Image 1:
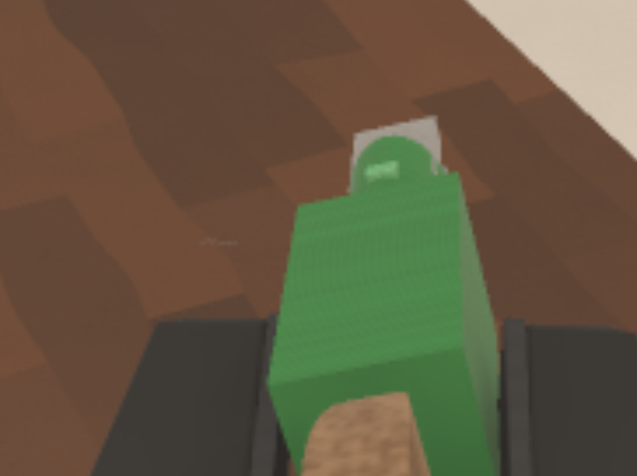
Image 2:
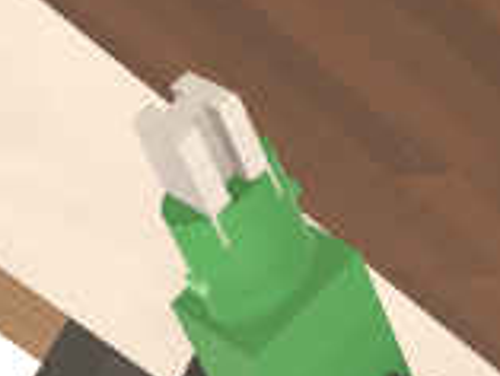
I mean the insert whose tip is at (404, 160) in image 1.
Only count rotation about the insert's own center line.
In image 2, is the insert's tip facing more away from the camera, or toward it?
Toward

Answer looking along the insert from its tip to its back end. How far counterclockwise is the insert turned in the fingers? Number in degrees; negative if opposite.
-14

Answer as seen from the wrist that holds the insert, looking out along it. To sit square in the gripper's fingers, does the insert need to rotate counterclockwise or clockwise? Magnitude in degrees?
Clockwise, 14°

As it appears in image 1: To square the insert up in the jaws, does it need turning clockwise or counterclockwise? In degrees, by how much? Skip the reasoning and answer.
Clockwise, 14°

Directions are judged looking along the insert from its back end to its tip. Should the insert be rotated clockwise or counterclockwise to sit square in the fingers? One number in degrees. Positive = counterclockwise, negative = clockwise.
-14
